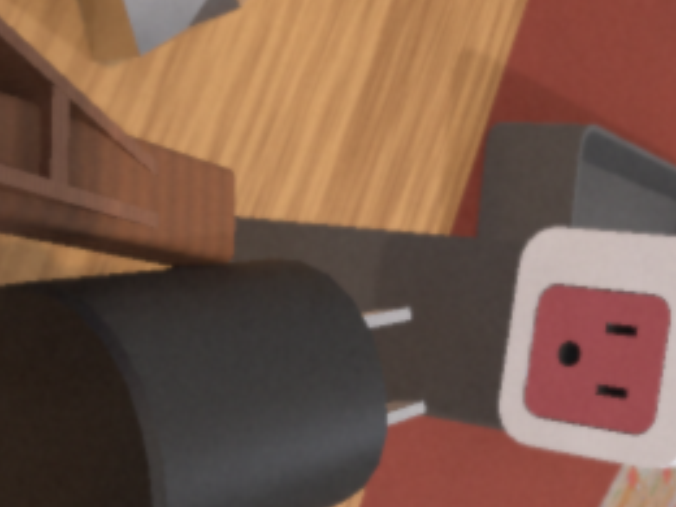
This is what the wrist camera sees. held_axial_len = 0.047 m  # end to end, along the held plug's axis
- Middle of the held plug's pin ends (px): (371, 362)
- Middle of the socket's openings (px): (594, 357)
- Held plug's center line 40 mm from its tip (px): (106, 430)
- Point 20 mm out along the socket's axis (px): (547, 349)
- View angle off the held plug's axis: 42°
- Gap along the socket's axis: 68 mm
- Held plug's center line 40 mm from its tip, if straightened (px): (109, 334)
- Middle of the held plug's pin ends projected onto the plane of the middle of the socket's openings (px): (586, 386)
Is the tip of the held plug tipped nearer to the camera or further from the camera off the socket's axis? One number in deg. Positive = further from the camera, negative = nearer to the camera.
0
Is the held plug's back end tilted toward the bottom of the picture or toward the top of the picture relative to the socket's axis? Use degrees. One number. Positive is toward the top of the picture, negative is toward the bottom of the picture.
-14
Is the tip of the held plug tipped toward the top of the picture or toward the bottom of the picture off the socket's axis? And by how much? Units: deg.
Up, 14°
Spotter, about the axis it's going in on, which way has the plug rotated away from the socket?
Counterclockwise
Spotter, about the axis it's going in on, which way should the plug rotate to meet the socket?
Clockwise
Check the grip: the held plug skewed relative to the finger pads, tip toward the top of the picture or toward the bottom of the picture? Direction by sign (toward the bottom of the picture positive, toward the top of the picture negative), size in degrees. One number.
-14
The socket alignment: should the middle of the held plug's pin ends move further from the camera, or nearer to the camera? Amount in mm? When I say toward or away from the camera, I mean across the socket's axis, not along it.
Nearer, 1 mm
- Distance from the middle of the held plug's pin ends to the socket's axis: 6 mm
